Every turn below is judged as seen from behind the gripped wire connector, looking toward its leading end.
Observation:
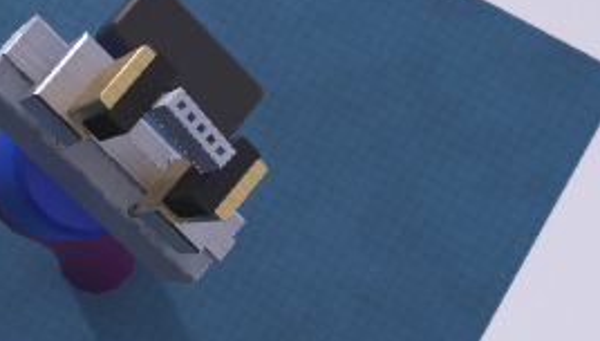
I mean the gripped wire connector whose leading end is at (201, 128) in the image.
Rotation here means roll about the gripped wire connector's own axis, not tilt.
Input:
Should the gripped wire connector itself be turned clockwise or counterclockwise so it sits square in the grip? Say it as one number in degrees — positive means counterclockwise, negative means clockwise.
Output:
-4
